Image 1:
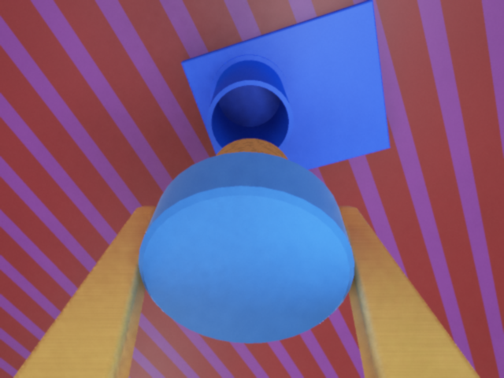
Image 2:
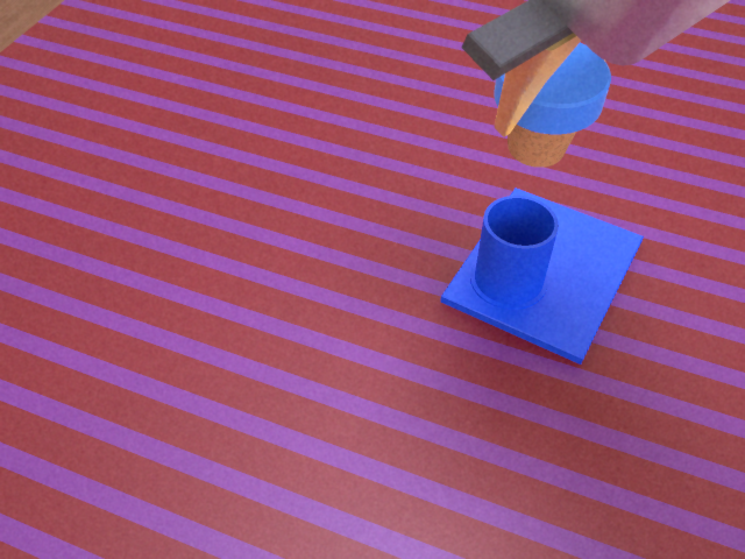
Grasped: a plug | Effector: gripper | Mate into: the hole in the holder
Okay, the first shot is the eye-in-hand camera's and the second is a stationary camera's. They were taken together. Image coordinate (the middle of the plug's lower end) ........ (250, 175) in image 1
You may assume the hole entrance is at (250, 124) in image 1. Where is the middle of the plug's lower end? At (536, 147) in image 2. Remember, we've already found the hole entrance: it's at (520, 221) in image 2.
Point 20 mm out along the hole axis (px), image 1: (250, 146)
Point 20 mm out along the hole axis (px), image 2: (528, 185)
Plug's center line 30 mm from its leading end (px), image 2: (551, 83)
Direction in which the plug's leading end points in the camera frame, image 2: [-0.01, 0.60, 0.80]
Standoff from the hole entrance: 39.6 mm
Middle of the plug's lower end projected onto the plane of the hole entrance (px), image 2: (520, 221)
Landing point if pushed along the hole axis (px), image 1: (249, 124)
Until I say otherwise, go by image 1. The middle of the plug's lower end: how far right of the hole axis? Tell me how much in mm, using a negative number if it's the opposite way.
-0.1
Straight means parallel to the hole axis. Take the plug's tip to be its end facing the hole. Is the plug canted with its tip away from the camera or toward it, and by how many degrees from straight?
Tip toward the camera, 3°
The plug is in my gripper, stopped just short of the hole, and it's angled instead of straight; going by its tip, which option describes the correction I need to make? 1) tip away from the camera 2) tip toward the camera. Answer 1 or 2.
1
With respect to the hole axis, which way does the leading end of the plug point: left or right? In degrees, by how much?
Right, 2 degrees
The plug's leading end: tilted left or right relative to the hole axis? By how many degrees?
Right, 2 degrees
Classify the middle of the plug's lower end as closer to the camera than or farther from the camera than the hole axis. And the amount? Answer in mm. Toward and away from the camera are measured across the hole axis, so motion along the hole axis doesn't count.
0.0 mm
